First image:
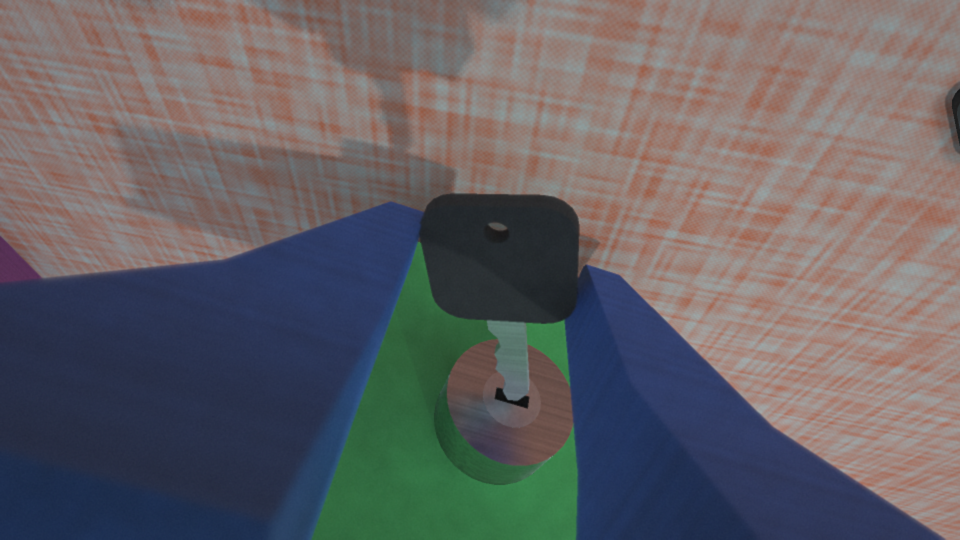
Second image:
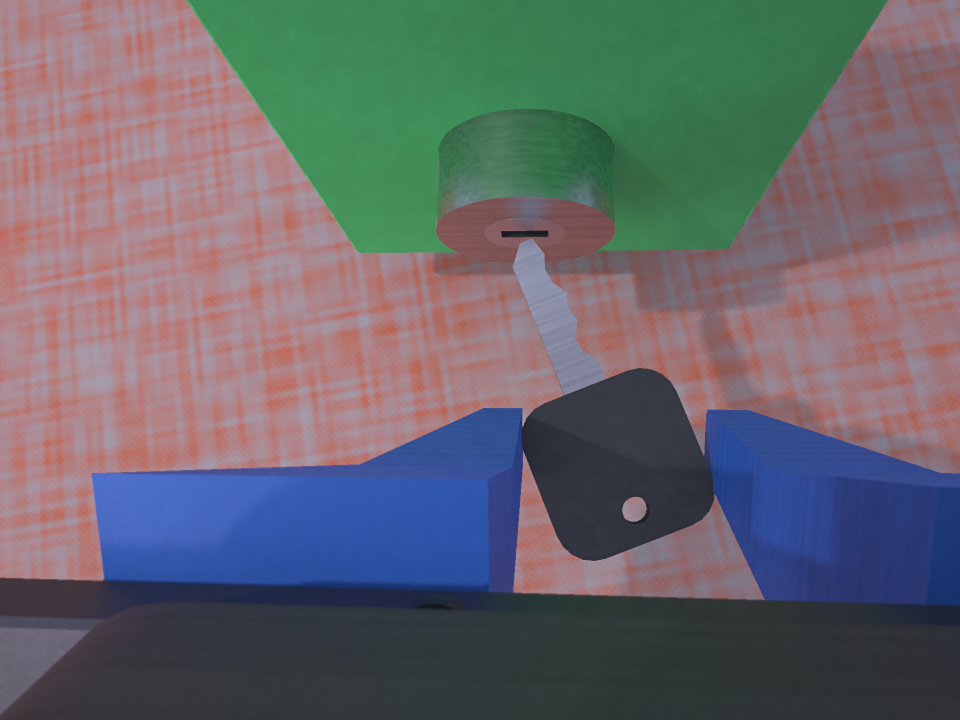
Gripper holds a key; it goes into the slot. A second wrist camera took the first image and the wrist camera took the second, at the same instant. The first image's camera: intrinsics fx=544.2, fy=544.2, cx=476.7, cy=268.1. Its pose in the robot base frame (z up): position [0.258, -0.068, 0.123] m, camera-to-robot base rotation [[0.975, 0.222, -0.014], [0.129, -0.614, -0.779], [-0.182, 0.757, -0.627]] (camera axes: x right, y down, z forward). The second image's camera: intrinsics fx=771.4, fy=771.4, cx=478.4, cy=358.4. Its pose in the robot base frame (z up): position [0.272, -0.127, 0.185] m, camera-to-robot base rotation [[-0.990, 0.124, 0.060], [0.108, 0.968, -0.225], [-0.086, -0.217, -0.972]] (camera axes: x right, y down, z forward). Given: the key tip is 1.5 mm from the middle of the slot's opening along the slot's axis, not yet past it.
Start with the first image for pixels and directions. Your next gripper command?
Tilt the key's rear end 20 deg to the right and 11 deg toward the bottom of the picture, pivoting on its tip. Then push it straight in.
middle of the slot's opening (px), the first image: (512, 397)
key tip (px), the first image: (513, 395)
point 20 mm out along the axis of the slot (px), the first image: (545, 354)
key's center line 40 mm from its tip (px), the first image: (499, 247)
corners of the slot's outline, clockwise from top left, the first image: (496, 386), (529, 396), (527, 409), (494, 399)
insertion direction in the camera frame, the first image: [-0.25, 0.58, 0.77]
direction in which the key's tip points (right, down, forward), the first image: [0.10, 0.74, 0.66]
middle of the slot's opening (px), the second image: (524, 233)
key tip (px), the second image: (526, 242)
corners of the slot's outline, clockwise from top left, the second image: (500, 230), (548, 230), (548, 236), (501, 237)
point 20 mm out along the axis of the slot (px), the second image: (523, 357)
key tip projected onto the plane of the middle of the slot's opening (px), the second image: (526, 233)
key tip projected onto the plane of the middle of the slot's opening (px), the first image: (511, 398)

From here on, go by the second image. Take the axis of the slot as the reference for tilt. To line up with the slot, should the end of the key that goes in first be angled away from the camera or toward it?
away

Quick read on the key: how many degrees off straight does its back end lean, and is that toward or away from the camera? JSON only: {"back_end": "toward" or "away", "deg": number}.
{"back_end": "away", "deg": 7}
